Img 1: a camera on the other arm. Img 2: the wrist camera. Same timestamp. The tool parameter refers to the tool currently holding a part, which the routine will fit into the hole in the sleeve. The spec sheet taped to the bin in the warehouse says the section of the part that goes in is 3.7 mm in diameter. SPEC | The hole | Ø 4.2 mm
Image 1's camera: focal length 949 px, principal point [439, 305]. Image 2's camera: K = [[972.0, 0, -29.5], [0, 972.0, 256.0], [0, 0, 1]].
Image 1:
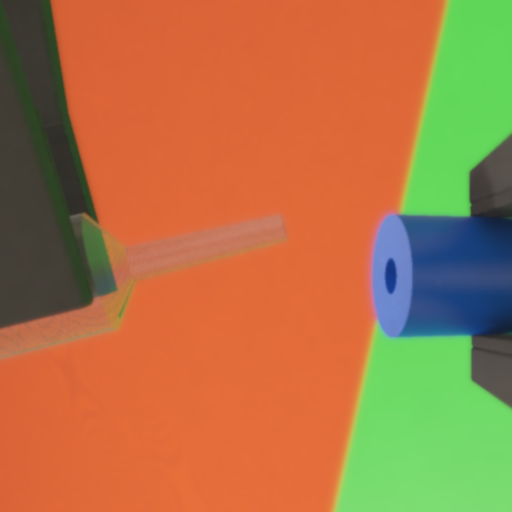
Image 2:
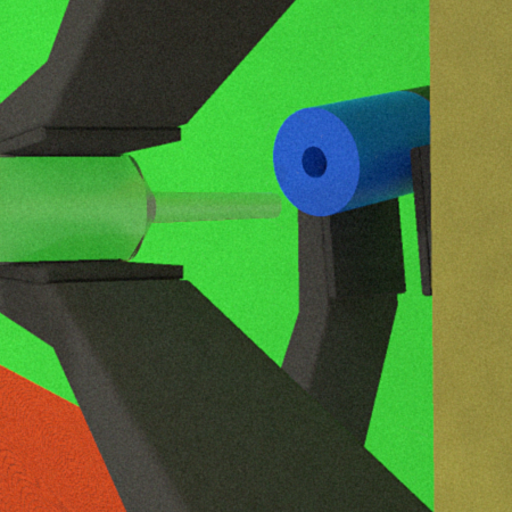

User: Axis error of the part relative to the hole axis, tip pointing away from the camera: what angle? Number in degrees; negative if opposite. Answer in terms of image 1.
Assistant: -10.4
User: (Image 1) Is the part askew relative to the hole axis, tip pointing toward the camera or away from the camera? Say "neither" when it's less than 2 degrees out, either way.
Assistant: toward
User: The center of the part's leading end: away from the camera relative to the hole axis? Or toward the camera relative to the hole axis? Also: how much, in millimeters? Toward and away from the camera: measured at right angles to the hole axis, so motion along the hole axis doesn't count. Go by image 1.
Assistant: toward, 3.7 mm
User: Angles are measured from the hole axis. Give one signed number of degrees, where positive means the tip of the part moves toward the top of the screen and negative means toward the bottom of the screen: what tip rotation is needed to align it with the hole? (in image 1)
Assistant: -14.6
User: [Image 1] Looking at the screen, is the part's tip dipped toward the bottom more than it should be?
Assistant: No
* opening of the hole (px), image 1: [390, 276]
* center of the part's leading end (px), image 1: [284, 227]
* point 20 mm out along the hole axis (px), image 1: [214, 276]
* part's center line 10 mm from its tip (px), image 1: [190, 250]
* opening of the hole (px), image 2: [314, 162]
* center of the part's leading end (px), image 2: [275, 205]
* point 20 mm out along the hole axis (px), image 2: [197, 188]
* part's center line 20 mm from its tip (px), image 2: [118, 207]
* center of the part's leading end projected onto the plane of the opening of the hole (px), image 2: [351, 186]
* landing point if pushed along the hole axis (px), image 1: [401, 229]
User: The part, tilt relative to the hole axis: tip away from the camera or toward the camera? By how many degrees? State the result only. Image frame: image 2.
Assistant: toward, 13.9 degrees
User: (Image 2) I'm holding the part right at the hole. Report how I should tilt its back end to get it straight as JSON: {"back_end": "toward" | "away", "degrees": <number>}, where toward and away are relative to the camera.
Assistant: {"back_end": "toward", "degrees": 13.9}
